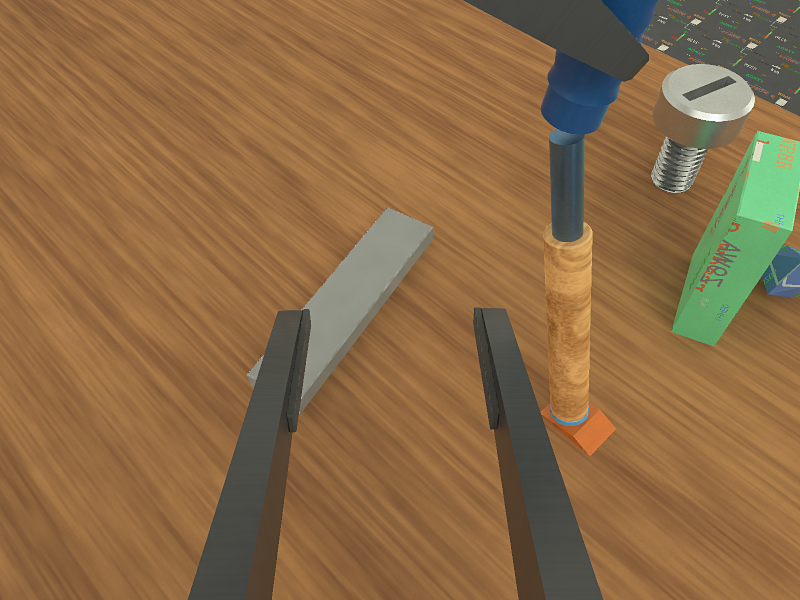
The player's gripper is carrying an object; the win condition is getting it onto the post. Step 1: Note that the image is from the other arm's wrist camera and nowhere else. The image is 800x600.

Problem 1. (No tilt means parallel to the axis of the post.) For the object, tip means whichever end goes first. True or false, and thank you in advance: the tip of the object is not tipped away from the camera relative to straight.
False

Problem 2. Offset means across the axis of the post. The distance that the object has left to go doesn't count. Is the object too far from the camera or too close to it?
Too far from the camera, by 0.9 mm.

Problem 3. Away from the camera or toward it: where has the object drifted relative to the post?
Away from it

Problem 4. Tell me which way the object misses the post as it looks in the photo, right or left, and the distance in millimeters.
Right, 1.0 millimeters

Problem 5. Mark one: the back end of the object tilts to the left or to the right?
right

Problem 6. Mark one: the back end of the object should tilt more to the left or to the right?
left

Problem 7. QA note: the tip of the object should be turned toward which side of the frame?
Right
